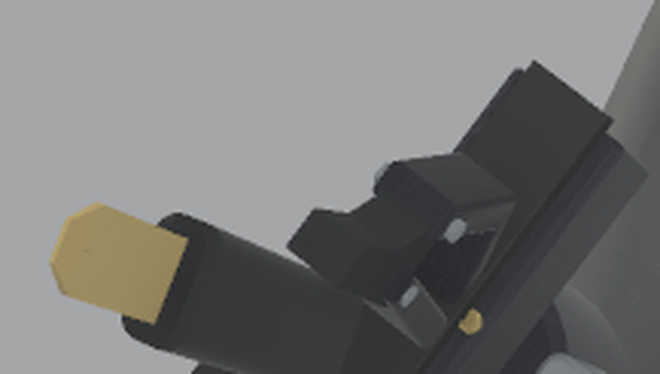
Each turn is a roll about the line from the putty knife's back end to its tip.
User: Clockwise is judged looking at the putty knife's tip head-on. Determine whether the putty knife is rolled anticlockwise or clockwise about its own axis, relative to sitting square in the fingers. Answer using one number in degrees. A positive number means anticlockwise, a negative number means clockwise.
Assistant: 16
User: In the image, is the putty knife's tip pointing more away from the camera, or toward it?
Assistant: toward
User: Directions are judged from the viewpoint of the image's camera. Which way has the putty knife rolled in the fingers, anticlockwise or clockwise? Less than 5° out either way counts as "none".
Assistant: anticlockwise
